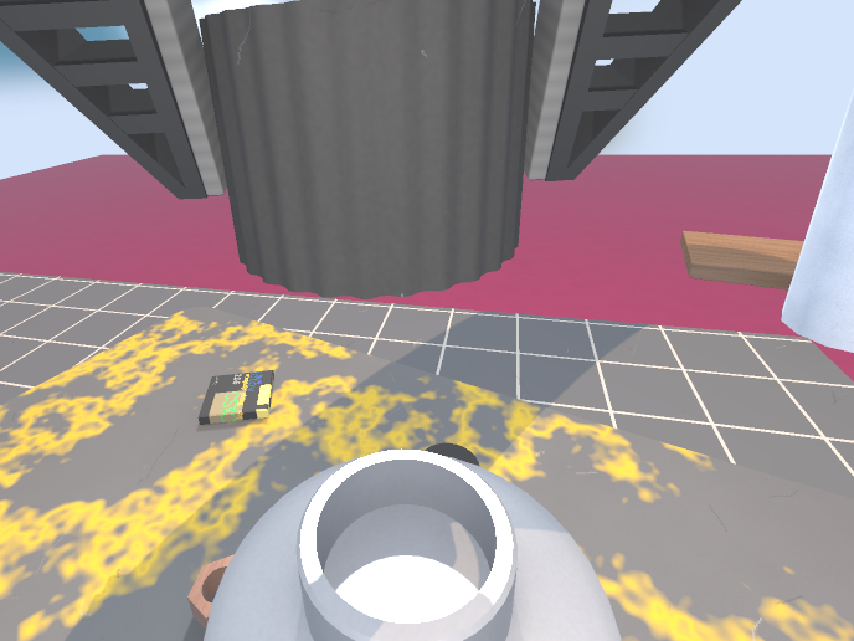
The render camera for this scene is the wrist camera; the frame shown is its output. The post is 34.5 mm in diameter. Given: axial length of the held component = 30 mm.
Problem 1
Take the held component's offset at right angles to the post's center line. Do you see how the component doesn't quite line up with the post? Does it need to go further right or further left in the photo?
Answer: It needs to go further right.
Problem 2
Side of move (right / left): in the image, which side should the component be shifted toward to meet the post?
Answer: Right
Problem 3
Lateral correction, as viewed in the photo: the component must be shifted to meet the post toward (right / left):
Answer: Right
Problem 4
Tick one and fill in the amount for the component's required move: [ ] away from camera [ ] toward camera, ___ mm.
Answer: Toward camera, 15.3 mm
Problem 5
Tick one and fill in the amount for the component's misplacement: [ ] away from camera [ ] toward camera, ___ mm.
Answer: Away from camera, 15.3 mm
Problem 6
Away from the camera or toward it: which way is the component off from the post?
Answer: away
